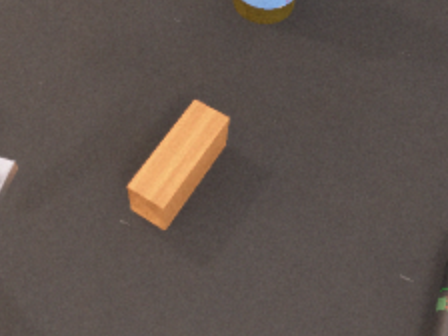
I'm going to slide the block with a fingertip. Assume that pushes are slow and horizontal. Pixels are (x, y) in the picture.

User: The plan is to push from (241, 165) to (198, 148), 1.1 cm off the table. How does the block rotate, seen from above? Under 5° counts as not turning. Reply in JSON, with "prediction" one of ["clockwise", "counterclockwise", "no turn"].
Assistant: {"prediction": "counterclockwise"}
